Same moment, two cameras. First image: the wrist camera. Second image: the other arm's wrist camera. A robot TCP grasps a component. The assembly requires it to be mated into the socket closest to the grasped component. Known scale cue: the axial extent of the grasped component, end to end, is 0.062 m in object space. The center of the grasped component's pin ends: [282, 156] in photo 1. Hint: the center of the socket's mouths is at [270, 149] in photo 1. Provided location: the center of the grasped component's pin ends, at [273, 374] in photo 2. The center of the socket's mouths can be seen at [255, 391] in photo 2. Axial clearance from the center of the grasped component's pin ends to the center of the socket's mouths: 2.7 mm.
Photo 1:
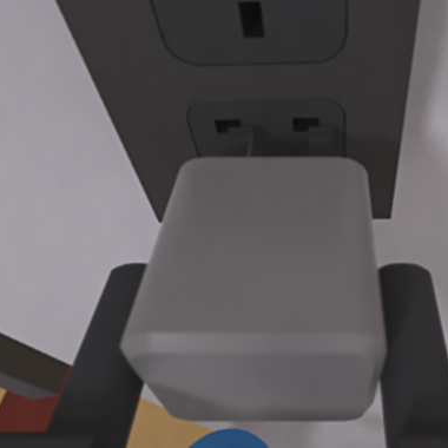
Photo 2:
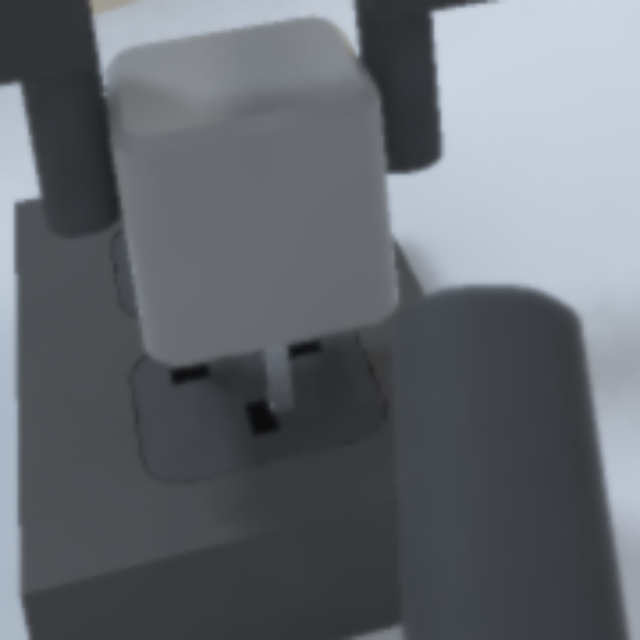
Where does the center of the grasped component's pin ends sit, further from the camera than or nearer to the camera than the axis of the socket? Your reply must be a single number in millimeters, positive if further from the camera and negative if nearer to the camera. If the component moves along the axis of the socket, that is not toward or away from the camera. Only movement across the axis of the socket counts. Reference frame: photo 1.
-0.6
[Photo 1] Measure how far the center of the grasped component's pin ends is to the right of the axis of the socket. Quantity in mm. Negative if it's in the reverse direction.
+3.8
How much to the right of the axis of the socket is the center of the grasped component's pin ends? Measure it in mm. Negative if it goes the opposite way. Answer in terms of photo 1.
+3.8
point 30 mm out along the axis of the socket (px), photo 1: [260, 233]
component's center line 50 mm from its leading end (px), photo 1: [266, 325]
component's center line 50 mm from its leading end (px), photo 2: [242, 134]
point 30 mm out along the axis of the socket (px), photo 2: [236, 251]
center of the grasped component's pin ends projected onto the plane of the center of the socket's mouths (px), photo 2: [275, 386]
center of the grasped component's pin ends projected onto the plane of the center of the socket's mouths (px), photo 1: [283, 149]
